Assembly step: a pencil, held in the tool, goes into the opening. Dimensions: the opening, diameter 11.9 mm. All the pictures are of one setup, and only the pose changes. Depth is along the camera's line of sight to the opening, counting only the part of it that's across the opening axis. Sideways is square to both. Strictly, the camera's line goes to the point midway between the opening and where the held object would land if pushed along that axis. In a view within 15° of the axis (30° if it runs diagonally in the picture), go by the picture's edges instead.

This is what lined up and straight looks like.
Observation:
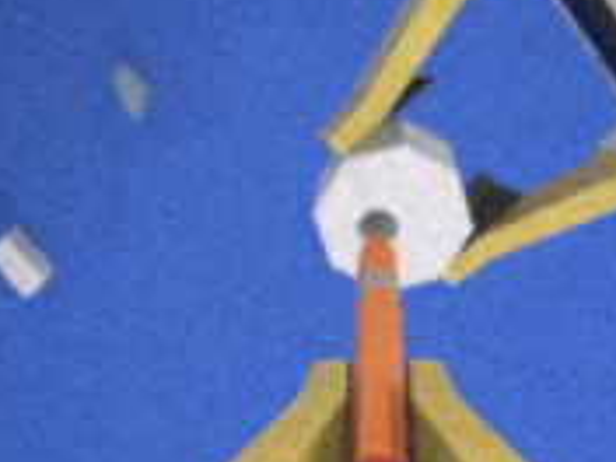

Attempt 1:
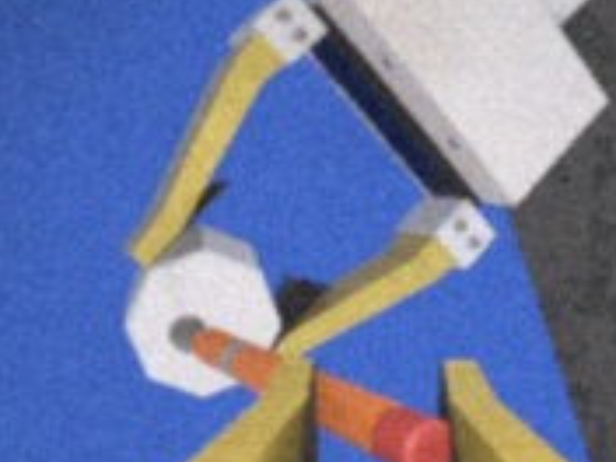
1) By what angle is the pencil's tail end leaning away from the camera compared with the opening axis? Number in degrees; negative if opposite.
-10.6
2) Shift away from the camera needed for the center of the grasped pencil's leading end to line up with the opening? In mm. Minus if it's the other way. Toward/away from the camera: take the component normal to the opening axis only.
0.6

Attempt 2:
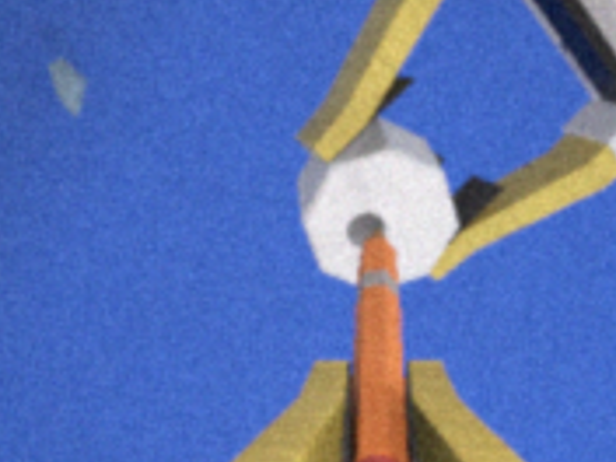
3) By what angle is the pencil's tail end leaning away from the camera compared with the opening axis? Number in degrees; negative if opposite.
-5.2
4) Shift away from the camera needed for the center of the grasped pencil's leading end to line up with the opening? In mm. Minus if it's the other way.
0.8

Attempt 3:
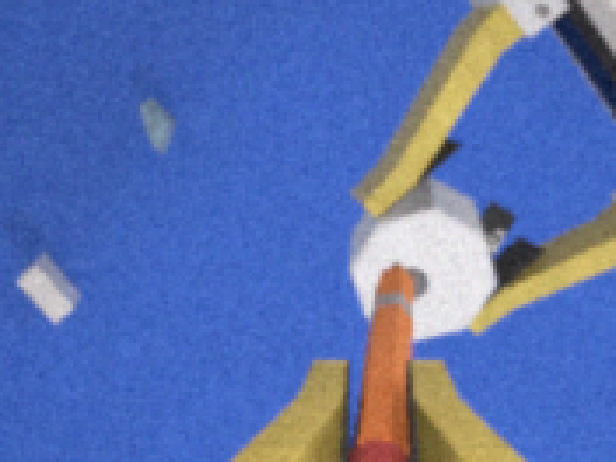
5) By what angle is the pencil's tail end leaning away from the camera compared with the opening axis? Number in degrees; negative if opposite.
-7.2
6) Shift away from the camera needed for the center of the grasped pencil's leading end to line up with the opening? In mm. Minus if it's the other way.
12.1

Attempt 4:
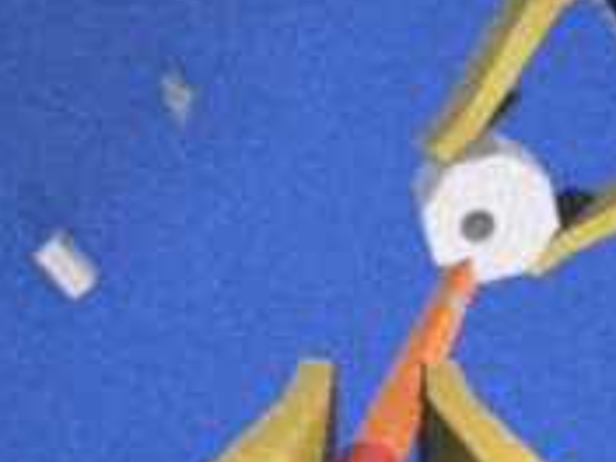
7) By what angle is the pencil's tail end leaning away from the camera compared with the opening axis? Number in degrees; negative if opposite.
-12.3
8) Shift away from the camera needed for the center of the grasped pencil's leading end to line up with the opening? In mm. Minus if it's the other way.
4.7

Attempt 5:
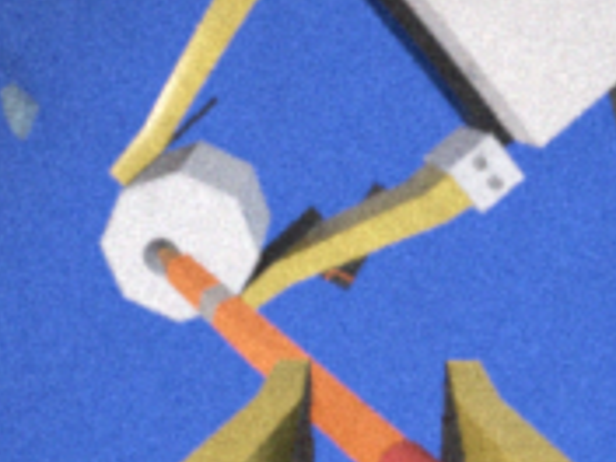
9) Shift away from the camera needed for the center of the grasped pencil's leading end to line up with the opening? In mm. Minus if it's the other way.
4.1

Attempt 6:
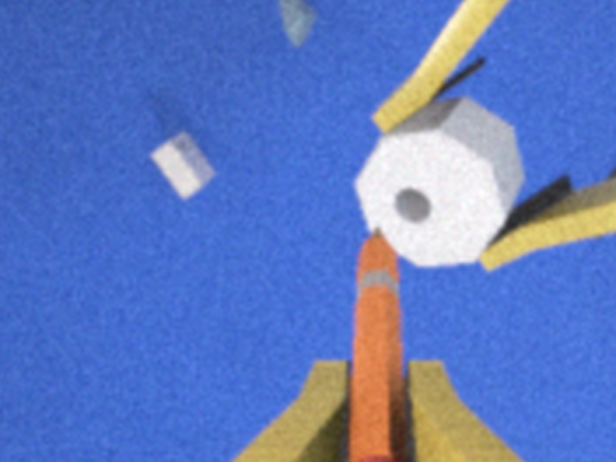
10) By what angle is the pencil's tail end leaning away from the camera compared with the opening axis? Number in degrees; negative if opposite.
-16.1
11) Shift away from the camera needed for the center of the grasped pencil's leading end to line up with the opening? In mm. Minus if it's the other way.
-6.4

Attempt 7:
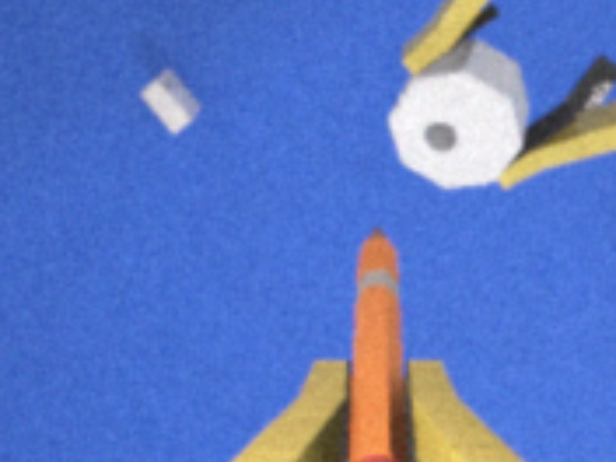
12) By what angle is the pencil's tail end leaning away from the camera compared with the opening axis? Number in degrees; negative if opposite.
-16.7
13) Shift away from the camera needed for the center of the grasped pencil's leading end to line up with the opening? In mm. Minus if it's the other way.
-3.2
